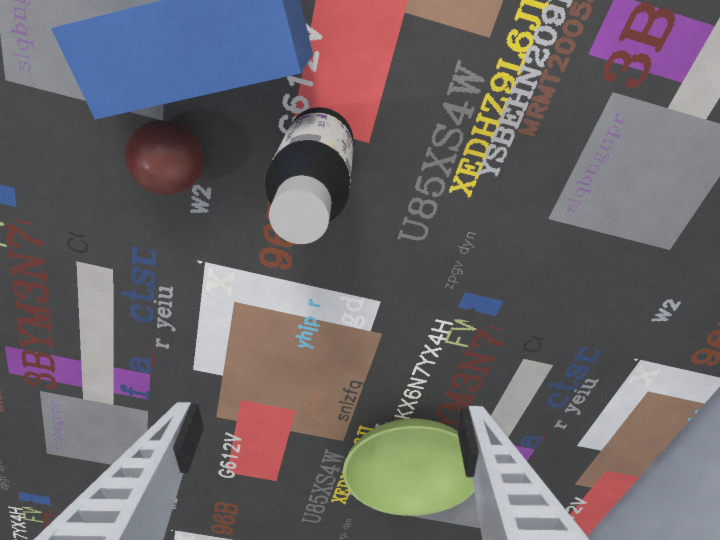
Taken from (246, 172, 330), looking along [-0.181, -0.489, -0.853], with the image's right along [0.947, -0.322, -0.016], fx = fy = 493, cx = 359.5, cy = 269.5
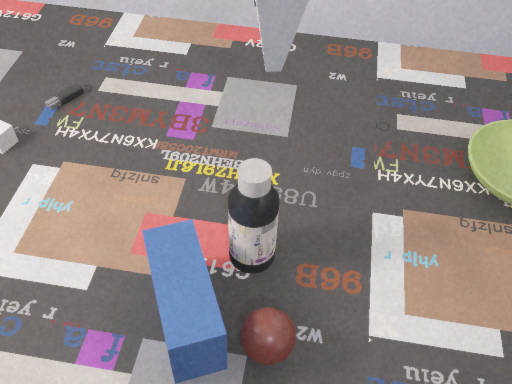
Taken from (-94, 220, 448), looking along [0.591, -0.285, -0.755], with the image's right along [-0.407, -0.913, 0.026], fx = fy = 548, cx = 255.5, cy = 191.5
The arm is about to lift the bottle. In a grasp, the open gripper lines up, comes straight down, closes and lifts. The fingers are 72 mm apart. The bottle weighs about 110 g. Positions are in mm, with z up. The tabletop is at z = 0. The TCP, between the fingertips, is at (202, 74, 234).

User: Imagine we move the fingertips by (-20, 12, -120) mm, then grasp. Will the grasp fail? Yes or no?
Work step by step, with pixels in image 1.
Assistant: Open fingertips: (224, 215) and (373, 216)
Their height above the table: 114 mm
Way in: clear.
The fingers overlap it by 7 mm from their tips.
Width at the pads: 27 mm
Once gripped, the pads press on it head-on.
Weight: about 110 g
Center of mass: (313, 167), 3 mm horizontally from the middle of where it's gripped
The pads can hold that.
Answer: No
